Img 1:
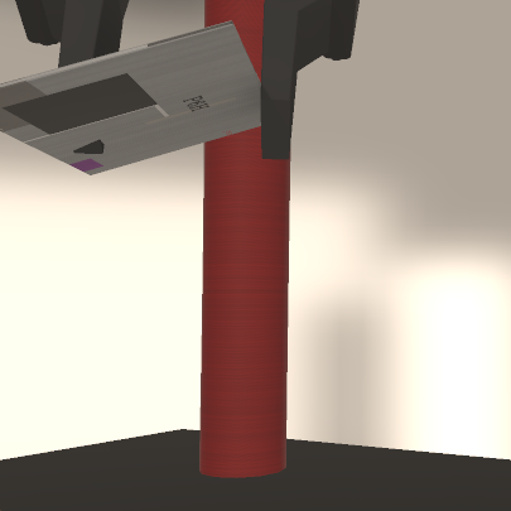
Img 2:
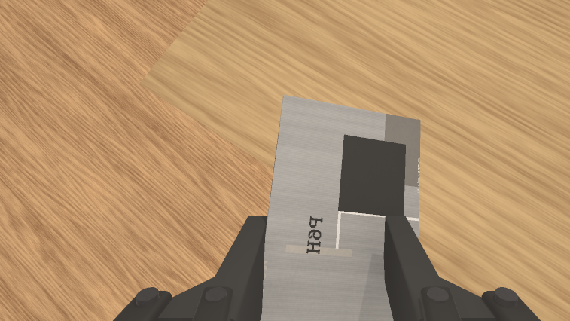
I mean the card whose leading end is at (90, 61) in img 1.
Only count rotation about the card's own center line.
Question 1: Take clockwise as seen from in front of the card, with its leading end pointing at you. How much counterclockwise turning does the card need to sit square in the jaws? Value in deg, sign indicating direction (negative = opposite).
-18
